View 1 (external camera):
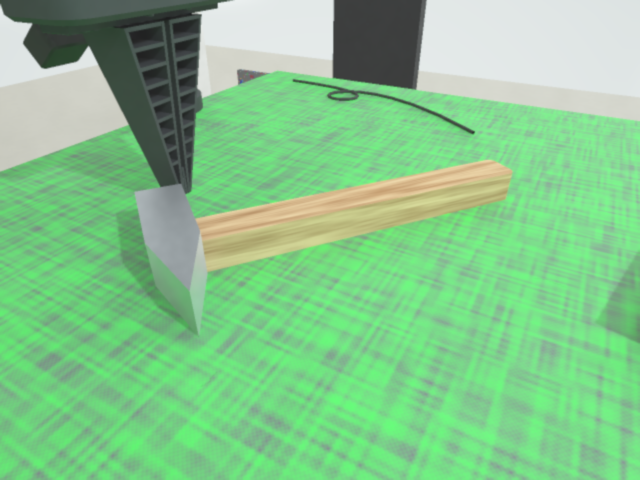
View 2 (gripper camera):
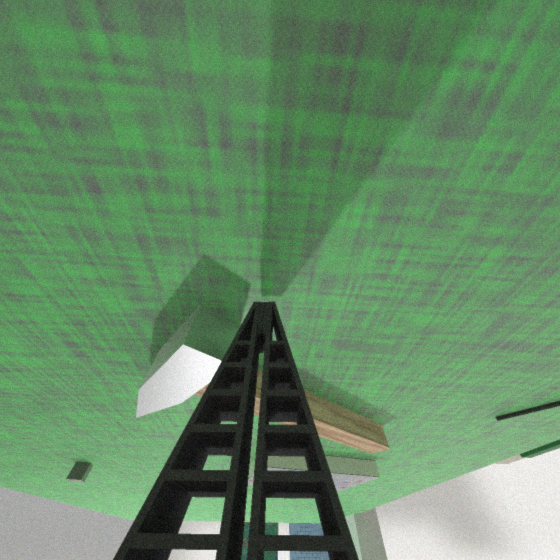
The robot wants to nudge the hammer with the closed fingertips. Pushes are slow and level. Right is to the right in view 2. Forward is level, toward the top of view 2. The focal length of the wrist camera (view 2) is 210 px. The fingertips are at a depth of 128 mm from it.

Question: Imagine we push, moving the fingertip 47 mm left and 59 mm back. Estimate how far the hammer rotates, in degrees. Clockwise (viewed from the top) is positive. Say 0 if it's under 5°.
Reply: 0
